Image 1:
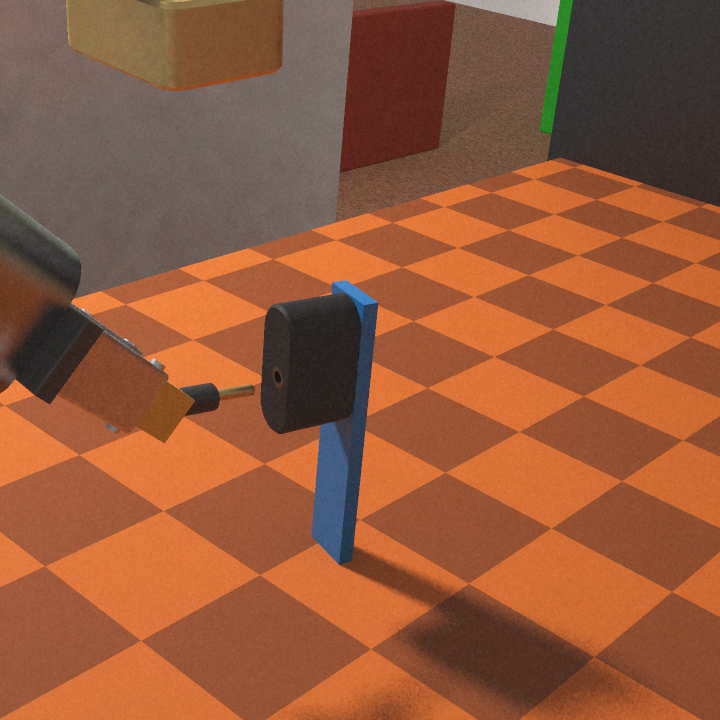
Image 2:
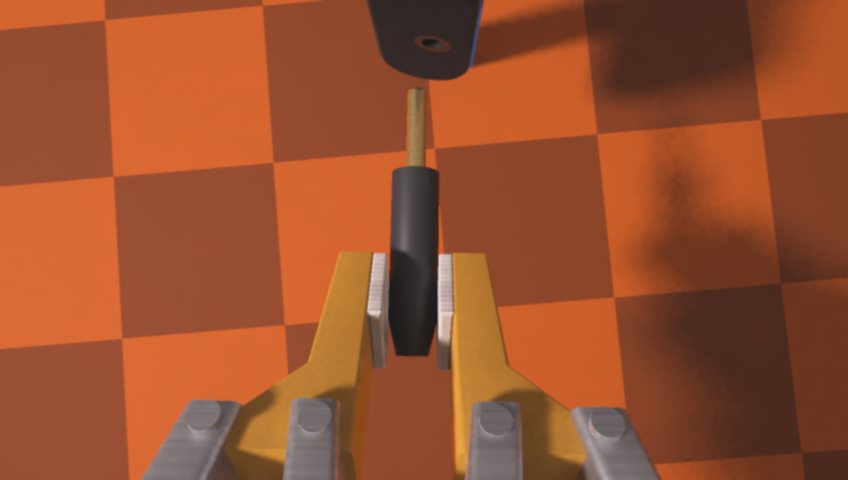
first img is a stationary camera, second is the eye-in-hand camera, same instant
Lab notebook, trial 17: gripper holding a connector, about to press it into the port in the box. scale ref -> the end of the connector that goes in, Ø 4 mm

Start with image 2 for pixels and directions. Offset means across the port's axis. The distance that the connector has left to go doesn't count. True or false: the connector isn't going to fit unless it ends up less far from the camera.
True
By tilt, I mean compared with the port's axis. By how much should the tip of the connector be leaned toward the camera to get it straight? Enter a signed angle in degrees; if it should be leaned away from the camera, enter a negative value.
8°
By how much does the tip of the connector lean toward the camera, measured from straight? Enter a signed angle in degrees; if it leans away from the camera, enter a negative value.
-8°
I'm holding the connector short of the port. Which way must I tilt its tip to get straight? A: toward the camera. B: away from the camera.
A
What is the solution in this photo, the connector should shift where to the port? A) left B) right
B
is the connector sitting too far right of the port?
no
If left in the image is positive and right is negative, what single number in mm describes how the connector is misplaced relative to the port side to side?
+1.3 mm
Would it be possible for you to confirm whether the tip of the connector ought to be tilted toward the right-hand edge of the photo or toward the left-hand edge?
It ought to be tilted toward the right-hand edge.
